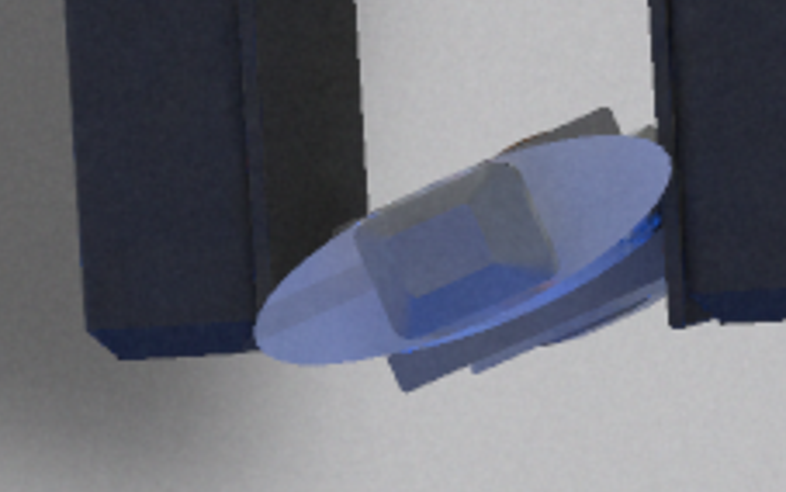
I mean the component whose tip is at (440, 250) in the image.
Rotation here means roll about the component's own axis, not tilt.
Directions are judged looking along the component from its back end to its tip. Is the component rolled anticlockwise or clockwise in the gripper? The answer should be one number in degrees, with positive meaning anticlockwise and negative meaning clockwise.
-20.5

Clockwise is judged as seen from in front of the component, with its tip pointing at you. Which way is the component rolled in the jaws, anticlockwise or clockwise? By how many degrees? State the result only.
20.5° anticlockwise
